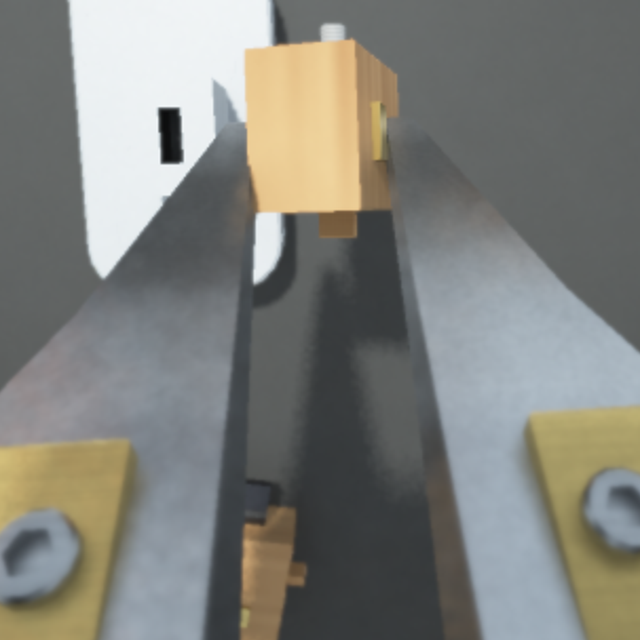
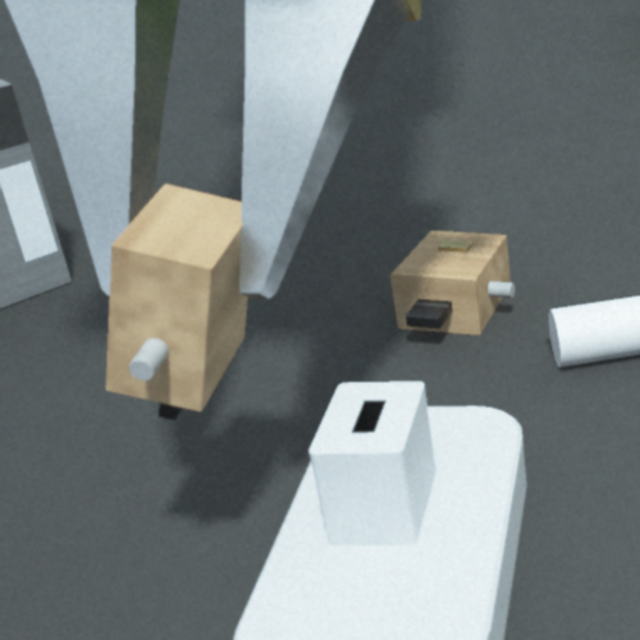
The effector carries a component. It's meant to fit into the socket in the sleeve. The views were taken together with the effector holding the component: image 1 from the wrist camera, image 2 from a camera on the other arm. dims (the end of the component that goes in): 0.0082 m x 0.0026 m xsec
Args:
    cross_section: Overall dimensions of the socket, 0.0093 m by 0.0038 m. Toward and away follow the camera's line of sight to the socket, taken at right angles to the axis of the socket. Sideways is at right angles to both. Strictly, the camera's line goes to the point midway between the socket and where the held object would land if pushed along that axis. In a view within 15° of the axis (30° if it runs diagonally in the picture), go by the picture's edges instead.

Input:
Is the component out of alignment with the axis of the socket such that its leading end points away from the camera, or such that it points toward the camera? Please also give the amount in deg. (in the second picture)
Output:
away, 10°

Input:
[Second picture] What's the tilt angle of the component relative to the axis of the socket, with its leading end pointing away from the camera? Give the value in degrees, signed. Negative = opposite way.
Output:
+10

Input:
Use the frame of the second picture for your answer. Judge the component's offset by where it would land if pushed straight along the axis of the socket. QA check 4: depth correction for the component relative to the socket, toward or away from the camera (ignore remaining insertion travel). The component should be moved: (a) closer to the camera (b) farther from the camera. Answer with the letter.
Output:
a

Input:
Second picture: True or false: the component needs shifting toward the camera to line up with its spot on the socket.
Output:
True

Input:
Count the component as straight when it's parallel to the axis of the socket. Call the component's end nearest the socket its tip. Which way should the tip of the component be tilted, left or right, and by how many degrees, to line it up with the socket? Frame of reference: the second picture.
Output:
Right, 14 degrees

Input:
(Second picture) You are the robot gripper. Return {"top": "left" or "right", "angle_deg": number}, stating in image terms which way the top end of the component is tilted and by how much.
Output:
{"top": "right", "angle_deg": 14}

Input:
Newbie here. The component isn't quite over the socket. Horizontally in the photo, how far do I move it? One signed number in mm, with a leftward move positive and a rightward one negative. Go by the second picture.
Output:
-28.5 mm

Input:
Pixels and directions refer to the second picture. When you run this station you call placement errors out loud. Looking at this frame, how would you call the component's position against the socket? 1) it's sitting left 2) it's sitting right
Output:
1

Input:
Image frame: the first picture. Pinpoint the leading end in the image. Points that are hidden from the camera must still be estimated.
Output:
(366, 147)

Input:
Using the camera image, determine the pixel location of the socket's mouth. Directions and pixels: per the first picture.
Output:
(170, 135)

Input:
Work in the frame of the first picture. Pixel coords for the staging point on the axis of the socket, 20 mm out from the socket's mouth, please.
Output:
(137, 129)

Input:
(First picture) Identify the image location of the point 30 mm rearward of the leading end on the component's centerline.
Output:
(311, 131)

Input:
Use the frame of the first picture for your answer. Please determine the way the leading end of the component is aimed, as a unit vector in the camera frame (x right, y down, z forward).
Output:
[0.22, -0.05, 0.98]

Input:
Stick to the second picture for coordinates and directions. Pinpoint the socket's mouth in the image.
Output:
(369, 416)

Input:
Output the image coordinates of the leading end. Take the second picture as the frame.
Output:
(176, 404)

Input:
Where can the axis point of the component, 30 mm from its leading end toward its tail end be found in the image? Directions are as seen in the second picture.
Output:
(185, 247)

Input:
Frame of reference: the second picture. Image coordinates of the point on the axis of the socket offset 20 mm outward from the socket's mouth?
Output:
(350, 304)

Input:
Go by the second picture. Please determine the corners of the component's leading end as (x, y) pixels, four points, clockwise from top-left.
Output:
(177, 388), (192, 392), (175, 420), (159, 417)

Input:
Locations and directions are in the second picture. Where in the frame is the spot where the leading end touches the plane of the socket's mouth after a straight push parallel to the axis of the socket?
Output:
(177, 408)

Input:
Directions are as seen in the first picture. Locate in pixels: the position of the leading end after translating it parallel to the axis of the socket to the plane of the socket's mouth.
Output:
(366, 148)

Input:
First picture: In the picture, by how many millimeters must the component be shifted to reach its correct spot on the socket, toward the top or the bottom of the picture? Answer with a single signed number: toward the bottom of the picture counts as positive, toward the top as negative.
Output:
-2.0 mm

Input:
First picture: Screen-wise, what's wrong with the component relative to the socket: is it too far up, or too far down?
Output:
It's too far down on the screen.
